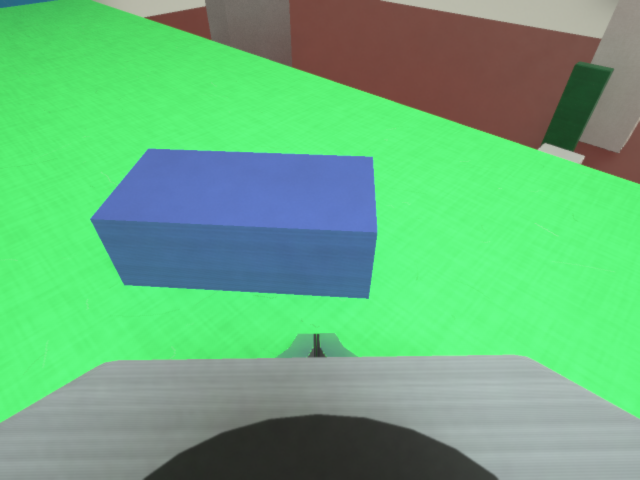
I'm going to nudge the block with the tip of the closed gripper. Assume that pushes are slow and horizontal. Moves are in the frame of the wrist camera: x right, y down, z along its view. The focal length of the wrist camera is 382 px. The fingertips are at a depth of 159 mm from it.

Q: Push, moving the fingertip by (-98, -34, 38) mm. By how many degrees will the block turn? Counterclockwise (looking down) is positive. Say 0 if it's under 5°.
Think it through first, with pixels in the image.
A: The push goes from (316, 348) to (126, 260).
In the image, it goes mostly left.
The center of mass is at (251, 219). Projected to the push's height, it's at (254, 237).
The push's line passes below the center of mass.
Pushing left, below the center of mass, turns it clockwise.
Answer: -9
